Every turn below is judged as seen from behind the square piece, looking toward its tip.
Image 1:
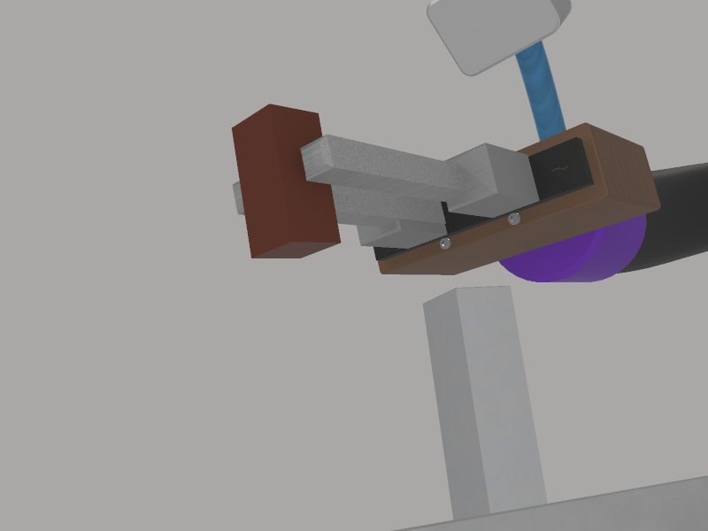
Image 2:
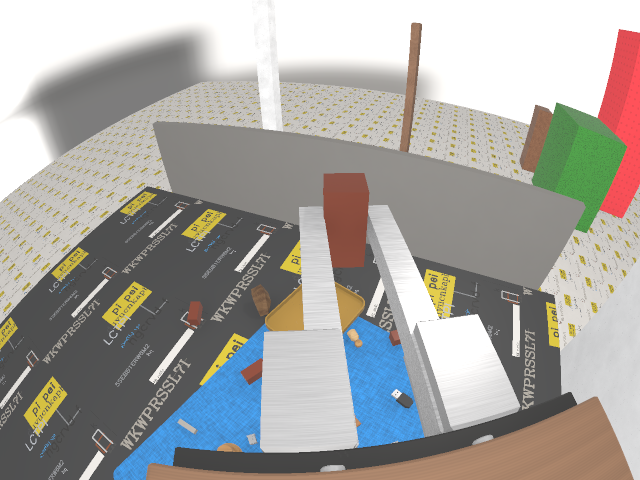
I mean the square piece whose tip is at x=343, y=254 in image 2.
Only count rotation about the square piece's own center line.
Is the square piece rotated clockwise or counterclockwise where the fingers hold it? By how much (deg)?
5° clockwise
